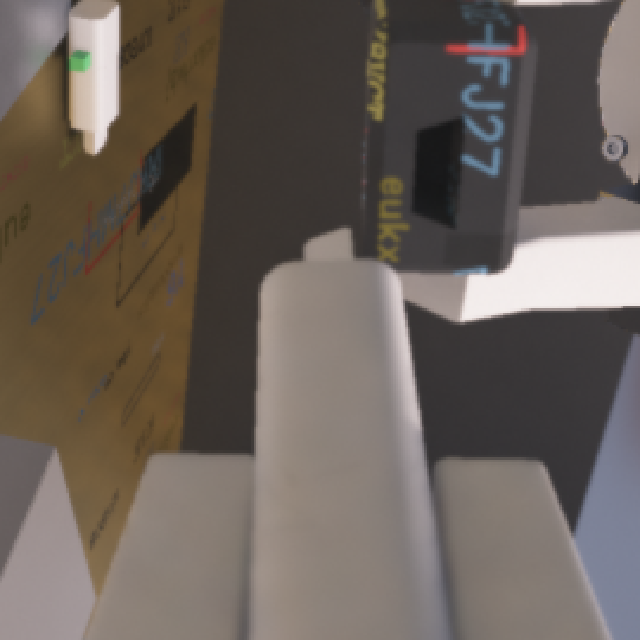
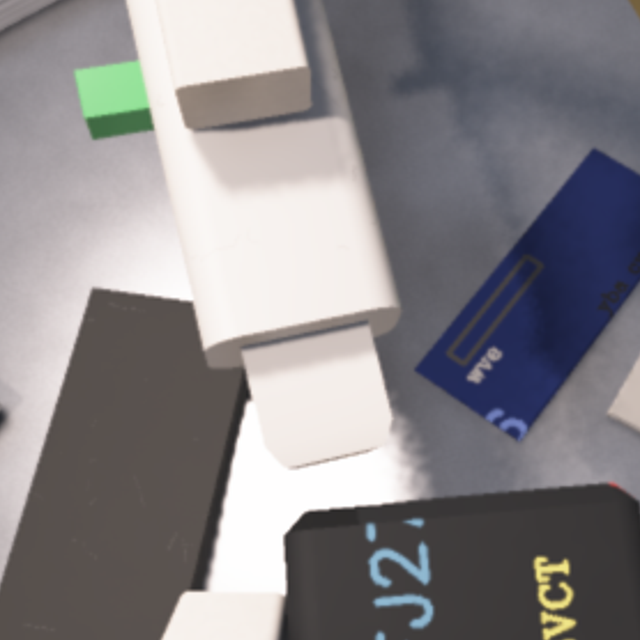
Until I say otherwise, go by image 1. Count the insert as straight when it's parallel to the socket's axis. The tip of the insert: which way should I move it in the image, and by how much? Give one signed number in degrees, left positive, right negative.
-3°
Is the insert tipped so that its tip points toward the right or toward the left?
Its tip points toward the left.
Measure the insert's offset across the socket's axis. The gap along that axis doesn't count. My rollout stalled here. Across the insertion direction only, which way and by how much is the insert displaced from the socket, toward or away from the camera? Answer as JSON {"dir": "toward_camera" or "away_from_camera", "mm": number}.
{"dir": "away_from_camera", "mm": 7.5}
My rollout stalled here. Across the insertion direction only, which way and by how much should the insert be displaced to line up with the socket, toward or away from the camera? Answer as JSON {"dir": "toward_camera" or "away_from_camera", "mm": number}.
{"dir": "toward_camera", "mm": 7.5}
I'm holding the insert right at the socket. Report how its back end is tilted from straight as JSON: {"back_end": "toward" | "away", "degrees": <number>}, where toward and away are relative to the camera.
{"back_end": "away", "degrees": 9}
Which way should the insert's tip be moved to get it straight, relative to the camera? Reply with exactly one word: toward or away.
away
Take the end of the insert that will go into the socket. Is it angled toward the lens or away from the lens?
Toward the lens
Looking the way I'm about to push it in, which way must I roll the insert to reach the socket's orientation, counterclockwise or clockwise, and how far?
Clockwise, 3°.
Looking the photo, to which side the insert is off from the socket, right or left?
Left
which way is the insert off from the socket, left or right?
left
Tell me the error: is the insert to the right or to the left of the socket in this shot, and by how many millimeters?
To the left, 12.8 millimeters
